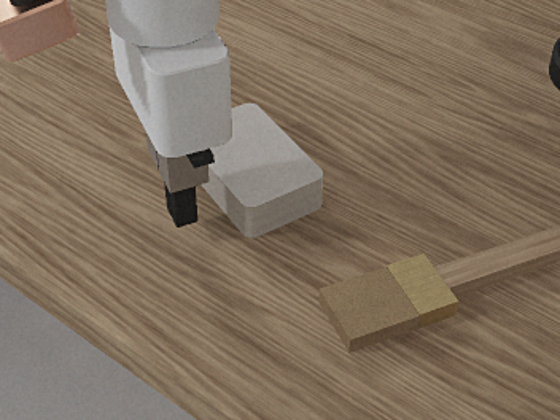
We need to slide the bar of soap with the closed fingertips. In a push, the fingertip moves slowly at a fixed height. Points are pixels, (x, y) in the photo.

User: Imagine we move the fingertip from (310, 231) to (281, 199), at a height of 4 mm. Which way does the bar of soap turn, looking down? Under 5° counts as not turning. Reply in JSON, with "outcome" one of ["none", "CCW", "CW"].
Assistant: {"outcome": "none"}
